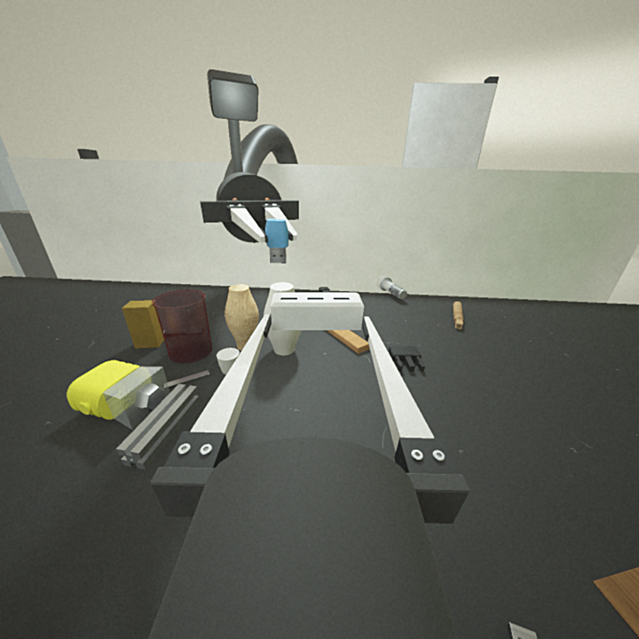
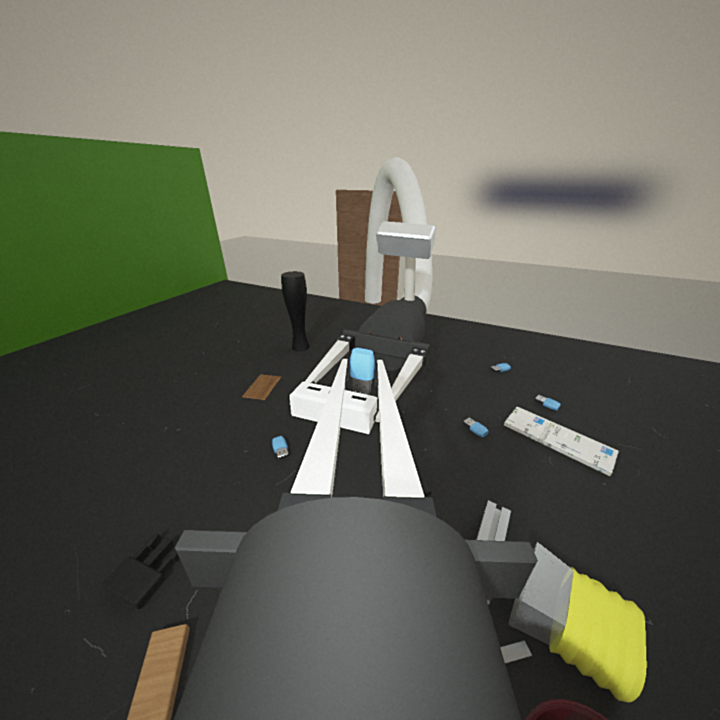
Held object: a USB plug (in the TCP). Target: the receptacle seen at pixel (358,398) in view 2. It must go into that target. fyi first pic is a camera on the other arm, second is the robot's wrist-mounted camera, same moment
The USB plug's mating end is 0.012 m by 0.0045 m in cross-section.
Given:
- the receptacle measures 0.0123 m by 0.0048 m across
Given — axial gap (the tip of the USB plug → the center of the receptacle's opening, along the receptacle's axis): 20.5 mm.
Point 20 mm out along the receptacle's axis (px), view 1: [288, 272]
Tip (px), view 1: [278, 262]
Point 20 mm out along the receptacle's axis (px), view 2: [359, 375]
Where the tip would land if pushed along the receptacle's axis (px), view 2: [361, 415]
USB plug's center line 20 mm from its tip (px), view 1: [277, 235]

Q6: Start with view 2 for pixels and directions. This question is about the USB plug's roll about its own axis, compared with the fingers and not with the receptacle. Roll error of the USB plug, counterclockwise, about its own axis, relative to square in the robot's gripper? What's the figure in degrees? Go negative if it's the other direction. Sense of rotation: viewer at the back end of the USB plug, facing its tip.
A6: -19.3
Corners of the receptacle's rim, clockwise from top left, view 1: [280, 297], [297, 297], [297, 300], [280, 299]
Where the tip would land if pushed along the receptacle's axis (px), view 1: [279, 287]

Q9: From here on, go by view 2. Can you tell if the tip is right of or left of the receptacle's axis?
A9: Right

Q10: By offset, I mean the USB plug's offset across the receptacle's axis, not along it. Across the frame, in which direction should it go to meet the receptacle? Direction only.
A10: left
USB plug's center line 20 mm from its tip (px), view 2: [362, 365]

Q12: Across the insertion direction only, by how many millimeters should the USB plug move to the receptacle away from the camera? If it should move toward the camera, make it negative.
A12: +21 mm

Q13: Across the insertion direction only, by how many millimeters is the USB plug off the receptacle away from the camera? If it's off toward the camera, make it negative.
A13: -21 mm
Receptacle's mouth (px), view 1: [289, 298]
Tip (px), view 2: [361, 391]

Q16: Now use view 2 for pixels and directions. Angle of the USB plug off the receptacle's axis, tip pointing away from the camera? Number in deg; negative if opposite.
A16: 0.0

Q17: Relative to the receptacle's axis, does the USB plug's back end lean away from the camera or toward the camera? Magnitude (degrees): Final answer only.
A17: 0.0°

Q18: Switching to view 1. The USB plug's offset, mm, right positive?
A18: -7 mm

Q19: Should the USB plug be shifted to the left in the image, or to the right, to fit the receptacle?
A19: It should be shifted to the right.
